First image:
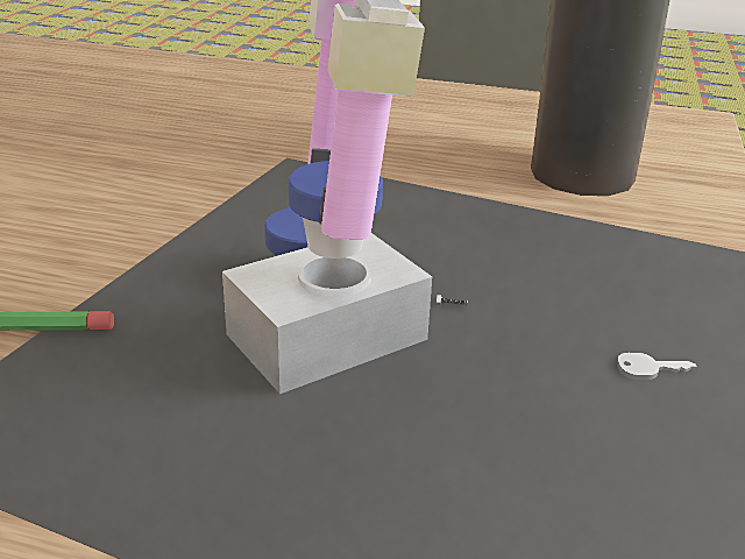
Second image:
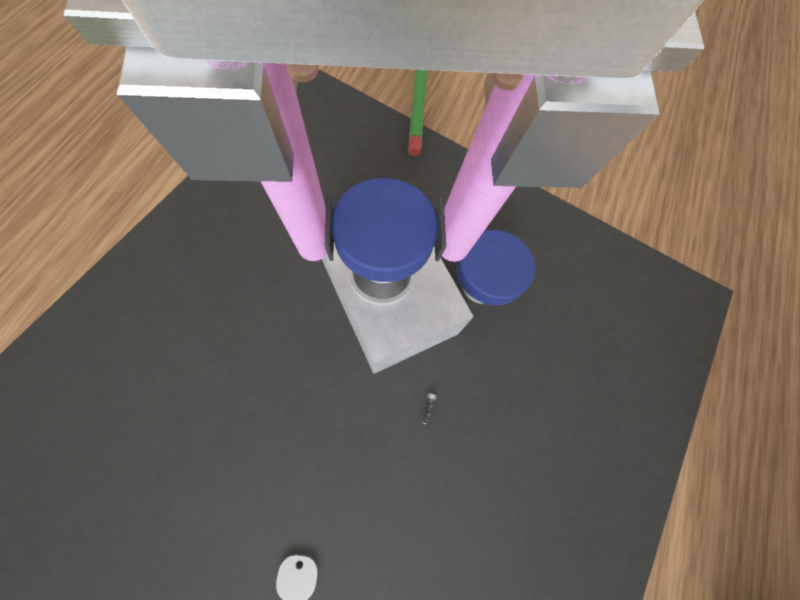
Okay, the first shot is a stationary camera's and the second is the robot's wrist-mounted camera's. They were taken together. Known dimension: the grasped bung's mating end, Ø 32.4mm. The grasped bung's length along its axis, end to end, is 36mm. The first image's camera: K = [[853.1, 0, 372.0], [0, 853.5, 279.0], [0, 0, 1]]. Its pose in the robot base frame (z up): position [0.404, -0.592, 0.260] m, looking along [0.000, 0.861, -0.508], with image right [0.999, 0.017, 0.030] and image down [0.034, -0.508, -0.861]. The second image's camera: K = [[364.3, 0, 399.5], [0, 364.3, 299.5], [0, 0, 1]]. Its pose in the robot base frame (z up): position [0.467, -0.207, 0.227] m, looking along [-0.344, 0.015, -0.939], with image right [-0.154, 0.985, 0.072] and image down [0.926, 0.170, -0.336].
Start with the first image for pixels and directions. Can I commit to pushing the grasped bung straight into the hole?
Yes. It's lined up and straight, so slide it straight in.
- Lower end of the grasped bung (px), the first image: [334, 245]
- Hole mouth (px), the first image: [334, 272]
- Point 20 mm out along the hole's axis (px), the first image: [334, 237]
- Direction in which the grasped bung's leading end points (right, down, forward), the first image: [-0.03, 0.86, 0.51]
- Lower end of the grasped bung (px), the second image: [383, 259]
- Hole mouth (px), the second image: [382, 271]
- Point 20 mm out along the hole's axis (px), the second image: [383, 255]
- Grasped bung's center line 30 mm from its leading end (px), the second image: [385, 228]
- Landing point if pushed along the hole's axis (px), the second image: [382, 271]
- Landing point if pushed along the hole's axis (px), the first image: [334, 272]
